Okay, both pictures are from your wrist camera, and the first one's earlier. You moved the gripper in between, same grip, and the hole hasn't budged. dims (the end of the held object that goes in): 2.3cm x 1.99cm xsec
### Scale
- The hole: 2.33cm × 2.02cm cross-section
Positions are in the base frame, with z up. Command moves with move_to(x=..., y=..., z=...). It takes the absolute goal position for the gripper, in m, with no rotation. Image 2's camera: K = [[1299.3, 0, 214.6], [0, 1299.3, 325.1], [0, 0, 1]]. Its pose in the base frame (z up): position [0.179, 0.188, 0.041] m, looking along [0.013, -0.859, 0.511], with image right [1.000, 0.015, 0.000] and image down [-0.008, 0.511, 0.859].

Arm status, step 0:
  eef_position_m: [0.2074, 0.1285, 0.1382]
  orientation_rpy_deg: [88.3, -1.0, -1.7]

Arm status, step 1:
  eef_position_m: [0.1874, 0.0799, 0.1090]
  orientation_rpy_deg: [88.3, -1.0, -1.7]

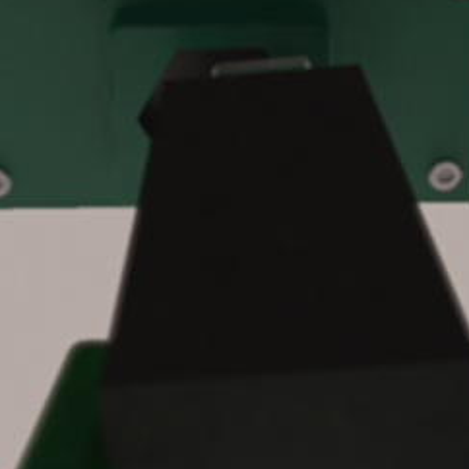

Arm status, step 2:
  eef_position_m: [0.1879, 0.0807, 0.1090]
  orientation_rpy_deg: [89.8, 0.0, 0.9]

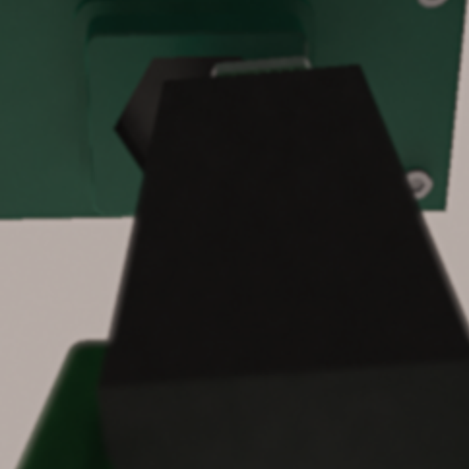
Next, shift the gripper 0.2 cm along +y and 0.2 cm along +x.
move_to(x=0.1899, y=0.0827, z=0.1090)

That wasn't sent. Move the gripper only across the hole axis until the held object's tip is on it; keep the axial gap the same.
move_to(x=0.1788, y=0.0810, z=0.1100)

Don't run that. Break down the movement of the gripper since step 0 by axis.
[-0.0195, -0.0478, -0.0292]
